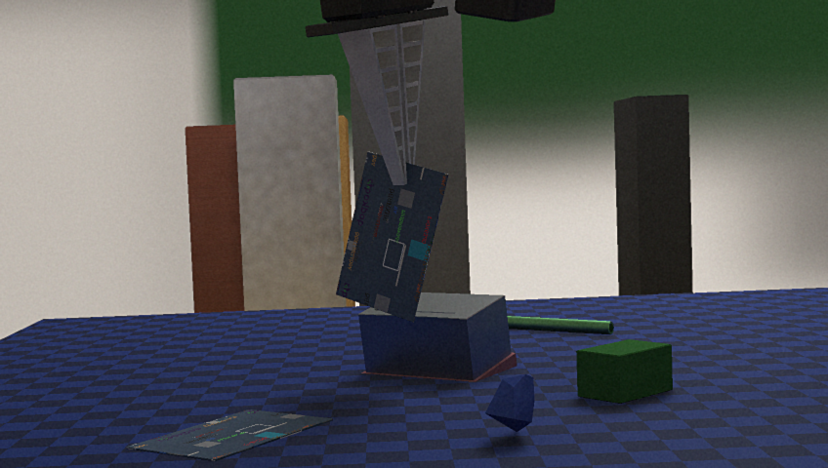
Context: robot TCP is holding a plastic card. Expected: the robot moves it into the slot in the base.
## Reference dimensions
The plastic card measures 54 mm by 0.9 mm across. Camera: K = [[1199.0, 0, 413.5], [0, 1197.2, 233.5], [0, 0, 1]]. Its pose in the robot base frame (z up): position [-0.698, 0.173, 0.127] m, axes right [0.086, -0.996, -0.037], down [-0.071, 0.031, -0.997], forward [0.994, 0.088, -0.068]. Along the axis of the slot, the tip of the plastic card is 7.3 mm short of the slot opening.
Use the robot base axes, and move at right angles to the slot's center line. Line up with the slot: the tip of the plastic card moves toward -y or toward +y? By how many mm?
-y, 21.3 mm
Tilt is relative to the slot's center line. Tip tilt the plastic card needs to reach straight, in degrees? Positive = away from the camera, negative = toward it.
+2°
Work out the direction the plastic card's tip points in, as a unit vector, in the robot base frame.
[0.06, 0.27, -0.96]
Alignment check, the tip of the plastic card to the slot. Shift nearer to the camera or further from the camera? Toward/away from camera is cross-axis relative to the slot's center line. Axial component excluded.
further
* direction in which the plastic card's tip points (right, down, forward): [-0.22, 0.96, 0.15]
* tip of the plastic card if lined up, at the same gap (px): (412, 299)
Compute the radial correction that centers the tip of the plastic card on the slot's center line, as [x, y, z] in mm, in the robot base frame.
[11.4, -21.3, 3.1]
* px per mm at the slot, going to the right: 1.7
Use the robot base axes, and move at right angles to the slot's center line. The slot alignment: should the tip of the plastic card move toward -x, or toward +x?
+x
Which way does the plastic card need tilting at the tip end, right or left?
Right
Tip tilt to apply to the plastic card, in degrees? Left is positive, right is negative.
-20°
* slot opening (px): (414, 311)
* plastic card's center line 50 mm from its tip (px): (393, 224)
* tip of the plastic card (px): (374, 308)
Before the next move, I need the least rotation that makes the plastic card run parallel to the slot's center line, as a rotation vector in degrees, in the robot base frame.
[-19, -4, -2]
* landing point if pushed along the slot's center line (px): (375, 320)
